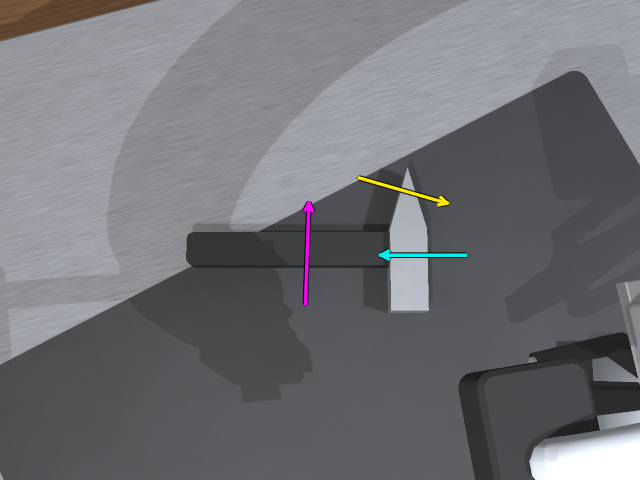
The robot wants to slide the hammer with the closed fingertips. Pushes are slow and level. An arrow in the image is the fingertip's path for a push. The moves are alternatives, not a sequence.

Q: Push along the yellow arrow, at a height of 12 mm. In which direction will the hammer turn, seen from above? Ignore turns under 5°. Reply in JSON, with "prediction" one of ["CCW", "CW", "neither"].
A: {"prediction": "CW"}

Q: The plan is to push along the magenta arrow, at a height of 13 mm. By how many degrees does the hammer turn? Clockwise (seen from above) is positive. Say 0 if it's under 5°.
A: 39
